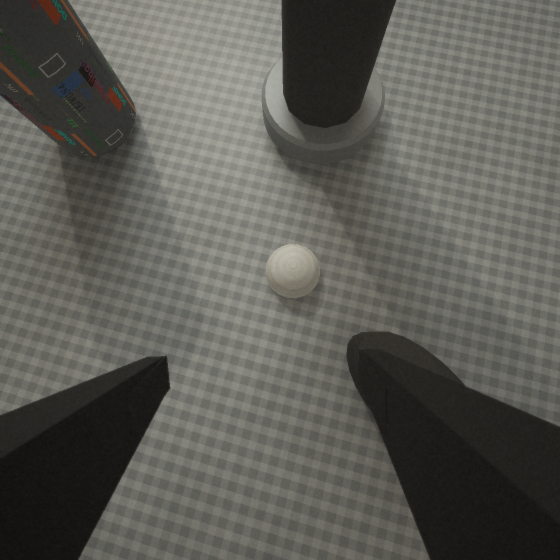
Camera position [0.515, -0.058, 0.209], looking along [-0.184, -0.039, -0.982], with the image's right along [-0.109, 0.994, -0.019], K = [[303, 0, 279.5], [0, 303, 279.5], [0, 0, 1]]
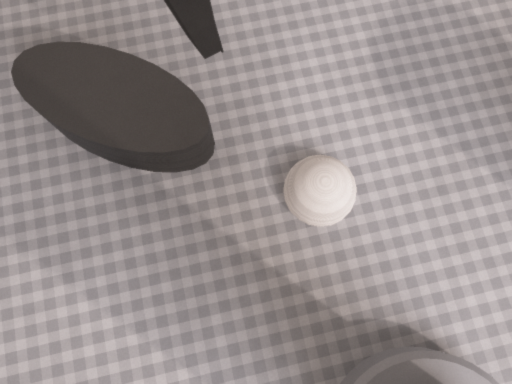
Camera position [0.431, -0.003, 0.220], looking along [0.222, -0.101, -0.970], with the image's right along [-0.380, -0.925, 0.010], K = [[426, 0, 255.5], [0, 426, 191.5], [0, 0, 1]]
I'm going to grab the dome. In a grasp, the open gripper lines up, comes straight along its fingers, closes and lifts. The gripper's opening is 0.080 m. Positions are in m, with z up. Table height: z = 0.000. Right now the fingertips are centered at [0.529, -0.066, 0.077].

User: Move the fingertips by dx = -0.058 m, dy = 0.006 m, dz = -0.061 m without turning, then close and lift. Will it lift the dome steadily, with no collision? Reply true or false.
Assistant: false
